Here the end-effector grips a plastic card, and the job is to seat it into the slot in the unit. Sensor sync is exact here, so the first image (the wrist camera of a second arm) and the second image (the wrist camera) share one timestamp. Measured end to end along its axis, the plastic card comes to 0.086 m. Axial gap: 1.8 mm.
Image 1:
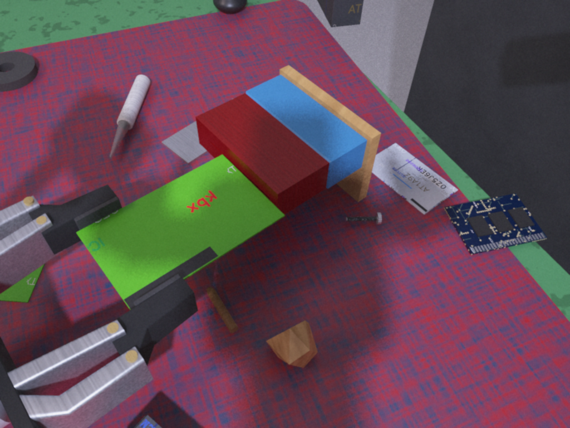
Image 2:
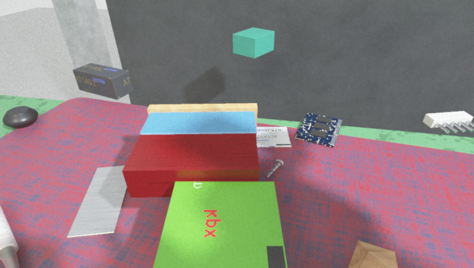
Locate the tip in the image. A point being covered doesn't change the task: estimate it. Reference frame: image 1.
(252, 183)
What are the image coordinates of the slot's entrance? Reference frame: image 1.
(238, 169)
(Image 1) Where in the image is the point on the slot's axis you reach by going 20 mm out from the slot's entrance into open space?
(208, 186)
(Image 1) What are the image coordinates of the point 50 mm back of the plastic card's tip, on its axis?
(170, 231)
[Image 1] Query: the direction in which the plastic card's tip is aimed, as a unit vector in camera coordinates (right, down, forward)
[0.77, -0.49, 0.41]
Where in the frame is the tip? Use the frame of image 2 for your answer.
(224, 182)
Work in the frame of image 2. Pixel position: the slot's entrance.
(198, 182)
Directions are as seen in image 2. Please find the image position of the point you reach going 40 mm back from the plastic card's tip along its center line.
(221, 246)
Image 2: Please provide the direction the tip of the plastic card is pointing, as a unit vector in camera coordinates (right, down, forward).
[0.00, -0.55, 0.83]
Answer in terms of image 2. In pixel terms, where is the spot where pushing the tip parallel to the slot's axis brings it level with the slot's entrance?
(224, 179)
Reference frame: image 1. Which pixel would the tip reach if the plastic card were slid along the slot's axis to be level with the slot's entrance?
(255, 182)
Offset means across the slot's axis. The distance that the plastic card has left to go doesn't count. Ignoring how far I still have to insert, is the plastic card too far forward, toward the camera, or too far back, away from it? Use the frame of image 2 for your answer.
It's too far forward.
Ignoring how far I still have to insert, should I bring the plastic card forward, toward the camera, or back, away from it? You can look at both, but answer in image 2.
I should bring it back.
